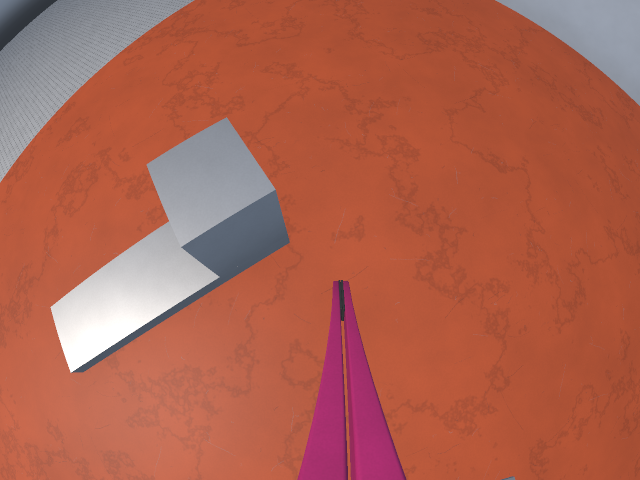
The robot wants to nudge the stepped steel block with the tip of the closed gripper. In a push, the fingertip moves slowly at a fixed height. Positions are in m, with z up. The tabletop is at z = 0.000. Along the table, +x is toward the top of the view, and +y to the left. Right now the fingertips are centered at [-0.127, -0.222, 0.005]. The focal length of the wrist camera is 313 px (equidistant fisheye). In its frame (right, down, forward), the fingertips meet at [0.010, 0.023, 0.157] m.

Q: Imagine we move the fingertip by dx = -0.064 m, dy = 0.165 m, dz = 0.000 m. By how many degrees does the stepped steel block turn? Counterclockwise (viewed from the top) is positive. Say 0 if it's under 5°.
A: 0
